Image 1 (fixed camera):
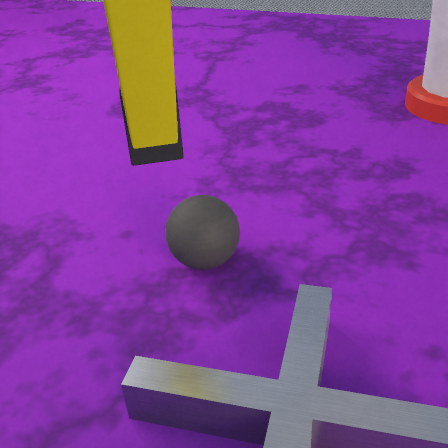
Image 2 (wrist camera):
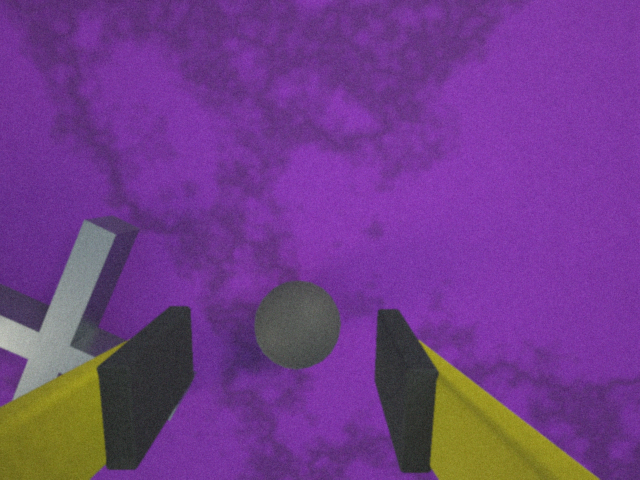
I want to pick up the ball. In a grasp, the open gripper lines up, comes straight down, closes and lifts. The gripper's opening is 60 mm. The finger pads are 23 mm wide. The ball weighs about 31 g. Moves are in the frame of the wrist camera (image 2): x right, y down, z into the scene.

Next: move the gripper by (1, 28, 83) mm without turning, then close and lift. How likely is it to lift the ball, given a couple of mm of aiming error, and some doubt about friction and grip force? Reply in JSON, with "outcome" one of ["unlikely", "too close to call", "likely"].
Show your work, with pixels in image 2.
Open fingertips: (247, 349) and (353, 351)
Their height above the table: 18 mm
Way in: clear.
The fingers overlap it by 27 mm from their tips.
Width at the pads: 44 mm
Once gripped, the pads press on it about 10° from head-on.
Weight: about 31 g
Center of mass: (297, 323), 15 mm horizontally from the middle of where it's gripped
The pads can hold that.
Answer: {"outcome": "likely"}

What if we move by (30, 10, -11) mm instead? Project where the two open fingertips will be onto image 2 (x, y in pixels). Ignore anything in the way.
(280, 387) and (481, 390)

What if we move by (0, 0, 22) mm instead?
(213, 327) and (366, 329)

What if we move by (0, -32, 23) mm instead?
(214, 245) and (366, 247)

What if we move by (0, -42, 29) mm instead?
(218, 220) and (364, 223)

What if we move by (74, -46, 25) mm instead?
(400, 210) and (549, 213)

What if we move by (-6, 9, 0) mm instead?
(173, 369) and (356, 371)

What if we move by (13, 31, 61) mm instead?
(262, 368) and (381, 370)
